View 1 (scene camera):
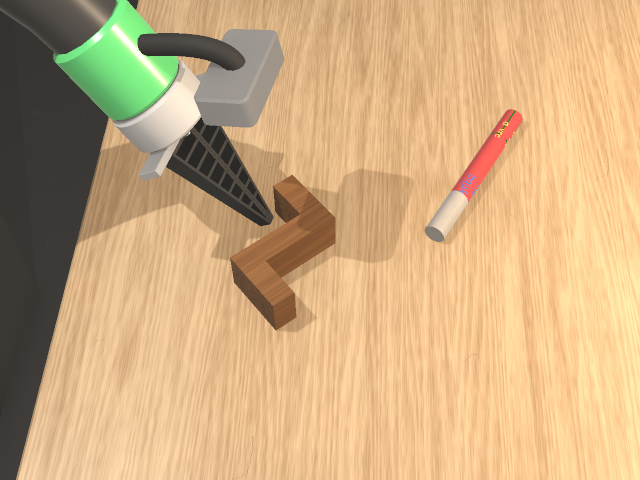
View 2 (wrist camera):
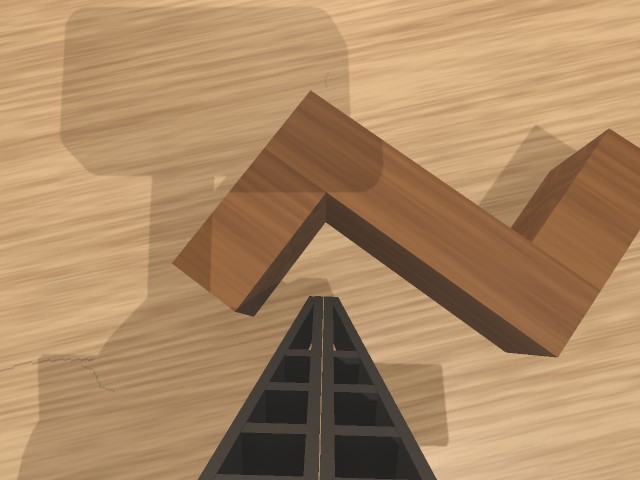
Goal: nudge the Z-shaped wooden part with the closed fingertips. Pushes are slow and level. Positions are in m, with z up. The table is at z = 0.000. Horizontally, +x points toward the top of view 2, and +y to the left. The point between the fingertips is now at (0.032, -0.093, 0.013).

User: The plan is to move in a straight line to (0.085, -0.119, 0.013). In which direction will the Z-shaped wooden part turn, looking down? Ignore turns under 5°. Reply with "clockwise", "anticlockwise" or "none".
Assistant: clockwise

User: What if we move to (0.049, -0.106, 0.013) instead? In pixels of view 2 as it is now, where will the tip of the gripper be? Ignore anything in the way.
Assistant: (373, 248)

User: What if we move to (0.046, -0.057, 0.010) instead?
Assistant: (191, 261)
